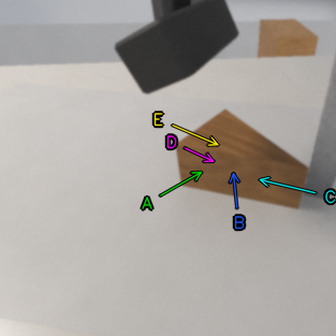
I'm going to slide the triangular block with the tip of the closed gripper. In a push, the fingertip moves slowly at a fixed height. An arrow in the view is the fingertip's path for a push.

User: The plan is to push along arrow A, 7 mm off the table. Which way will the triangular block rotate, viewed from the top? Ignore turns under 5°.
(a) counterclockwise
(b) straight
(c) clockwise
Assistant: c
